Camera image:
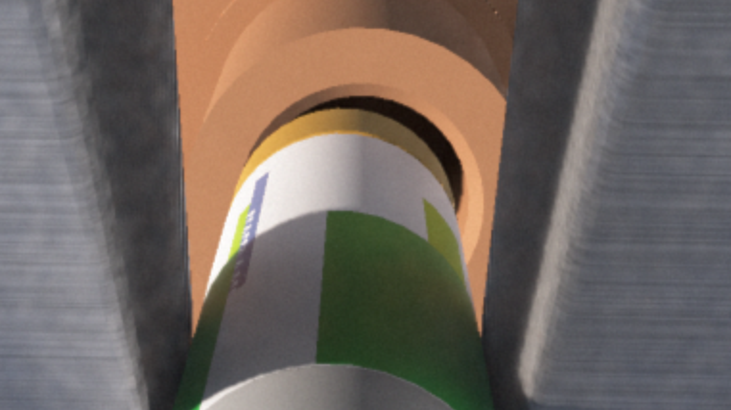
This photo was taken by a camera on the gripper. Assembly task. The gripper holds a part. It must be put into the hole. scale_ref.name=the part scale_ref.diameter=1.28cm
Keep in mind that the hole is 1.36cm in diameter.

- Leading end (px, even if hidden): (343, 216)
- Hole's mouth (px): (360, 206)
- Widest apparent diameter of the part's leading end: 187 px
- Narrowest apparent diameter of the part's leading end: 182 px
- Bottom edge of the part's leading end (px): (341, 307)
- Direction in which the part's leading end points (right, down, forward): [0.06, -0.28, 0.96]
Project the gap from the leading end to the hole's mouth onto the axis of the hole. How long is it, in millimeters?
Can't tell exactly when looking along the axis: roughly 3 to 19 mm. A look from the side would help.
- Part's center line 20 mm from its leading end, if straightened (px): (341, 294)
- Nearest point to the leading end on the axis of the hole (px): (360, 243)
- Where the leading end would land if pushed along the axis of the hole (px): (343, 181)
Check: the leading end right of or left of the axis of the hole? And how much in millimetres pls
1 mm left
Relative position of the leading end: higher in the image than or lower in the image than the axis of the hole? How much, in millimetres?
2 mm higher
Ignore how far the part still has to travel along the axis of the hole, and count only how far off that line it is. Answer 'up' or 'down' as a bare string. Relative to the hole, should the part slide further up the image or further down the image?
down
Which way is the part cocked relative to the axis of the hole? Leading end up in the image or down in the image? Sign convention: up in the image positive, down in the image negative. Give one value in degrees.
0
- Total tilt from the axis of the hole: 0°
